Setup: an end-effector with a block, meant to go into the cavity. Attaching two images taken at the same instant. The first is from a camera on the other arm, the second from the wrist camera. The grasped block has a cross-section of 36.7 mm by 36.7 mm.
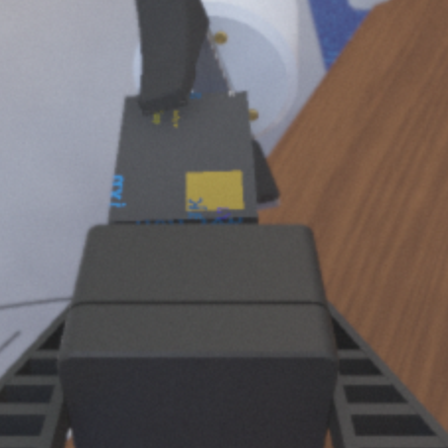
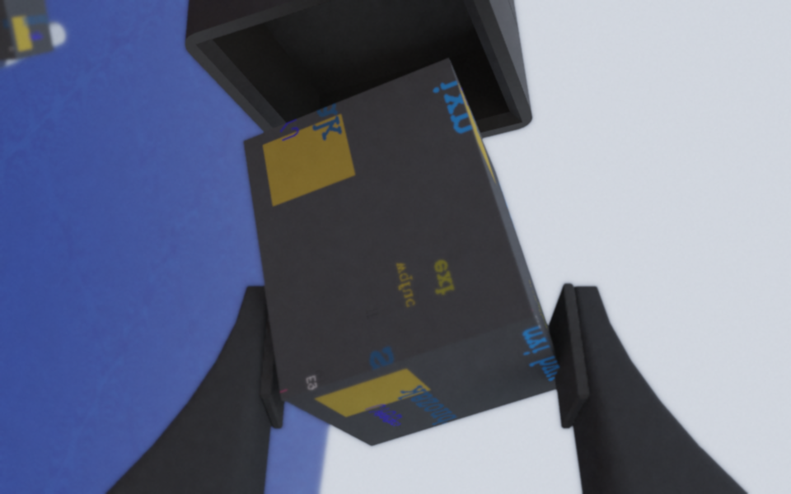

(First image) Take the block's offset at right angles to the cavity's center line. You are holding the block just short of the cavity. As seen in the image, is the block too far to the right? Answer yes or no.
No
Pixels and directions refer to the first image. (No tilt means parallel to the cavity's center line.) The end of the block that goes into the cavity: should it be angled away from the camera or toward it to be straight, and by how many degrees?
Toward the camera, 9.6°
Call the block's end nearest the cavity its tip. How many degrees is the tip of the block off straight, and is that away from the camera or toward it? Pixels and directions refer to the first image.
9.6°, away from the camera
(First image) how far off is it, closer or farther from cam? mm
farther, 0.8 mm
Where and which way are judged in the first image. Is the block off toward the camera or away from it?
away
